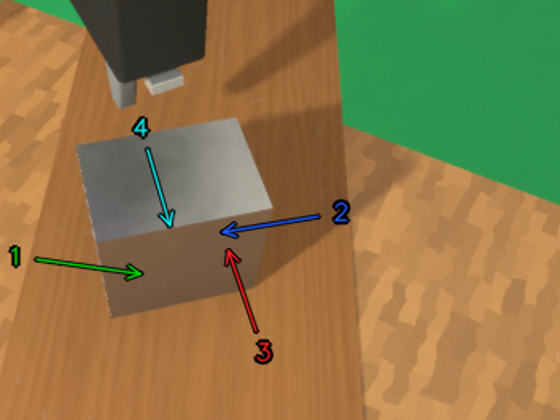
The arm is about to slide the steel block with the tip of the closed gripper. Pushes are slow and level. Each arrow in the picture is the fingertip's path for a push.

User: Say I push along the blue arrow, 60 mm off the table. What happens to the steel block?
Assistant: It slides, and turns clockwise by about 15° (seen from above).
